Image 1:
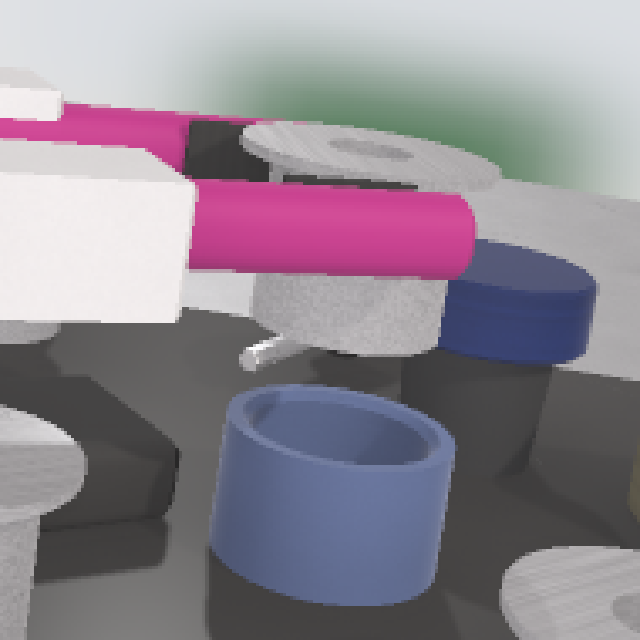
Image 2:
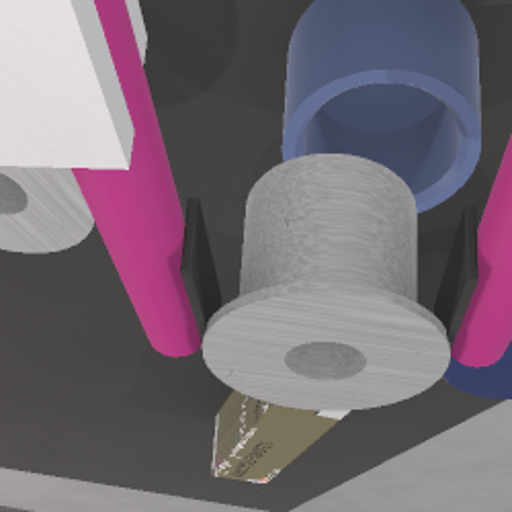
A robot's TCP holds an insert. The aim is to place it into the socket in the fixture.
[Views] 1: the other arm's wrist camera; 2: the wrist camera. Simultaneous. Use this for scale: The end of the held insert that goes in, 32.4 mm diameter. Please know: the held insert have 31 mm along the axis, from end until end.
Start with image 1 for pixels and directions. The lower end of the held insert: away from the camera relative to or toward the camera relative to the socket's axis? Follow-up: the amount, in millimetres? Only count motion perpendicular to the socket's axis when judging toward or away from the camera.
Toward, 13 mm
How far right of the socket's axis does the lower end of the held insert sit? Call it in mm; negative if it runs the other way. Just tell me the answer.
-2
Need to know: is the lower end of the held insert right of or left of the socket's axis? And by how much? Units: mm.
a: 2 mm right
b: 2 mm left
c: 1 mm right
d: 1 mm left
b
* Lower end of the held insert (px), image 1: [343, 324]
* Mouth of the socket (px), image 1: [341, 425]
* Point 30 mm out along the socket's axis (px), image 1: [366, 264]
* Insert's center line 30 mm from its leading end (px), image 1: [370, 153]
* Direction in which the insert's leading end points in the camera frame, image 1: [-0.14, 0.98, 0.12]
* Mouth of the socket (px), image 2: [380, 155]
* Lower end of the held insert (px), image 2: [330, 217]
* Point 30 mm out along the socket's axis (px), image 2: [378, 278]
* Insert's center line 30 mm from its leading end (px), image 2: [325, 358]
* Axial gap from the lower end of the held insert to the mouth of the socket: 22 mm
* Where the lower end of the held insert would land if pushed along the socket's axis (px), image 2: [334, 123]
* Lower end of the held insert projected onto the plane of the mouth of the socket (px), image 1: [324, 447]
